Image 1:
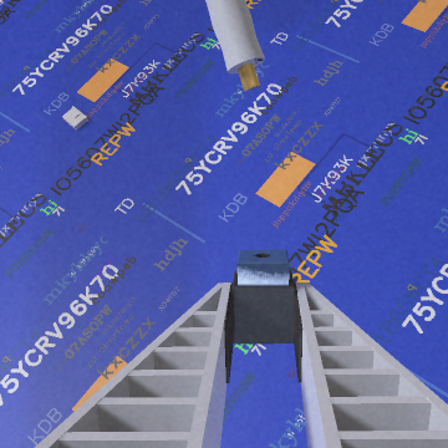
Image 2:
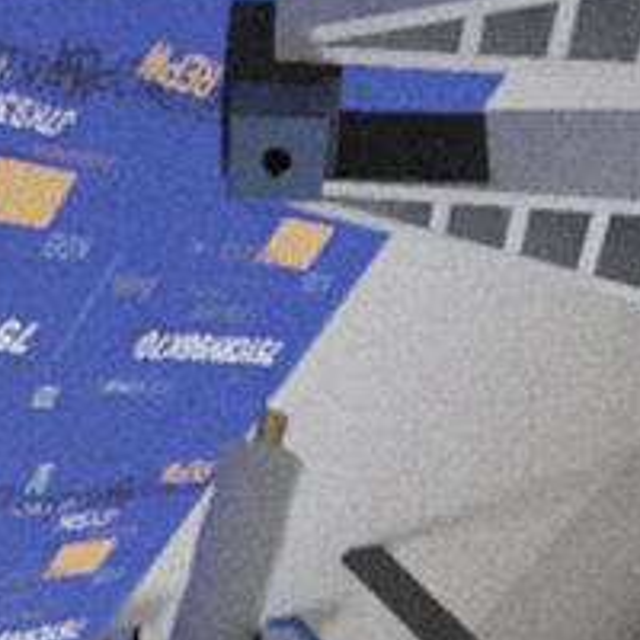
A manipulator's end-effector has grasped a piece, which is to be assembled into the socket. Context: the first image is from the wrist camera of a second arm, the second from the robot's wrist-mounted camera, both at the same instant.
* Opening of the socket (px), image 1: (263, 255)
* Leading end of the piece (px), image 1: (253, 88)
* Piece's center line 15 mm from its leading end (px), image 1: (234, 28)
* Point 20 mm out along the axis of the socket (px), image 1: (262, 184)
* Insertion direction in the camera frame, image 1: [0.01, 0.94, 0.35]
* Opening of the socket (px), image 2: (276, 160)
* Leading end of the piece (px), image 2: (275, 415)
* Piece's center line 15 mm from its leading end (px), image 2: (244, 530)
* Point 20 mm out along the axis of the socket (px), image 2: (268, 260)
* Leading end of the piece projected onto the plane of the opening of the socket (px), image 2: (292, 174)
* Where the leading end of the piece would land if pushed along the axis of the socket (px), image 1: (255, 257)

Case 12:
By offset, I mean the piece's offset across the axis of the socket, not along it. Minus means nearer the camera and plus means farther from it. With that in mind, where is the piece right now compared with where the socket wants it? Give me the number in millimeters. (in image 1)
-2 mm

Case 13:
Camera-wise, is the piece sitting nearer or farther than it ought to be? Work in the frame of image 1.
nearer

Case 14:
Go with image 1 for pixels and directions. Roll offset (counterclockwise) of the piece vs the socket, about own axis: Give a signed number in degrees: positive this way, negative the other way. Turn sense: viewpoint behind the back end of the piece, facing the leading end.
0

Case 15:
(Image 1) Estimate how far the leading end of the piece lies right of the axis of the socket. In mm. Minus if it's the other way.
-2

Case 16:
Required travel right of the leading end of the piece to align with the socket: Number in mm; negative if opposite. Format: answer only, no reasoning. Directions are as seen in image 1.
2

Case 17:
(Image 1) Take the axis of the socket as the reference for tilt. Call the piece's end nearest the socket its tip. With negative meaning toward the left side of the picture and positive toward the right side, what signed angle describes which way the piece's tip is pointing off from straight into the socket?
+18°

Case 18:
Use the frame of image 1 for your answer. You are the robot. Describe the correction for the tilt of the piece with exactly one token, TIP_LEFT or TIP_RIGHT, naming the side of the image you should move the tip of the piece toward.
TIP_LEFT

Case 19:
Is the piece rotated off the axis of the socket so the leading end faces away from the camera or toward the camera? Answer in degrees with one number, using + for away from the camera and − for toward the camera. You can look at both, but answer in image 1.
-11

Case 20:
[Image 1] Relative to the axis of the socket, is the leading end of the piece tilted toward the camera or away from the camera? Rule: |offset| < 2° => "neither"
Toward
